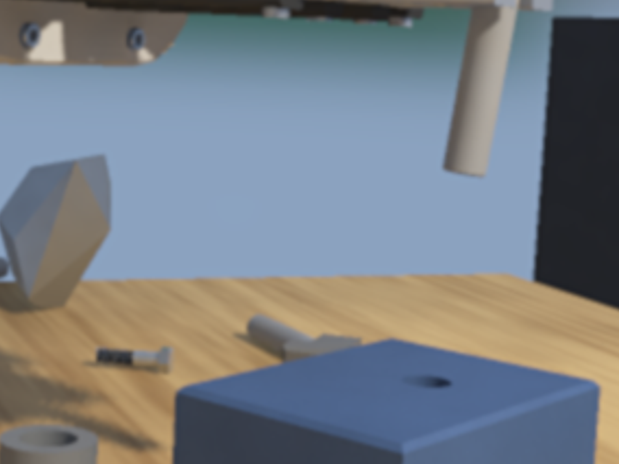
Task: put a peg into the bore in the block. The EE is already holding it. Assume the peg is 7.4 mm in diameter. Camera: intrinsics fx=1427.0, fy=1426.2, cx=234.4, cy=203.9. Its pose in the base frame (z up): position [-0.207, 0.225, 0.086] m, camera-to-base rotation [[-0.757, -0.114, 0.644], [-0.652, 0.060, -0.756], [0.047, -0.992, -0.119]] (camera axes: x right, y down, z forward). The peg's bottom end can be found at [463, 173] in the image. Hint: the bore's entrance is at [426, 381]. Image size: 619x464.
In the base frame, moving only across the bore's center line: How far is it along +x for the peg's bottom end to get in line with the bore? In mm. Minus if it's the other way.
4.0

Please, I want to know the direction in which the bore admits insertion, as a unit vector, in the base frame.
[0.00, 0.00, -1.00]

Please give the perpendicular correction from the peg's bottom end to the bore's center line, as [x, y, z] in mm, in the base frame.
[4.0, 1.0, 0.0]

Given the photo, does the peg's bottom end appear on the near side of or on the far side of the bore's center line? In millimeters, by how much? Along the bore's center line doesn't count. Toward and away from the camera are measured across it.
1.2 mm to the near side

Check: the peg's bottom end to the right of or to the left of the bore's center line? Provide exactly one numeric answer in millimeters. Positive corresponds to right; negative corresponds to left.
4.0

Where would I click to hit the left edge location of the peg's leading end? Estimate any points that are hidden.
[442, 169]

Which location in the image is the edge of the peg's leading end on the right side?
[485, 177]

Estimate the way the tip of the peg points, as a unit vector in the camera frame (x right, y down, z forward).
[-0.16, 0.98, 0.13]

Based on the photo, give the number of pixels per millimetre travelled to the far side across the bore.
1.4

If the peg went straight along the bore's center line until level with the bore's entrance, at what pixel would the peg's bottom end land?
[449, 384]

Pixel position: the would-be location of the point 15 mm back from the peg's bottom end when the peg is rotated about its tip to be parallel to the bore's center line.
[469, 84]
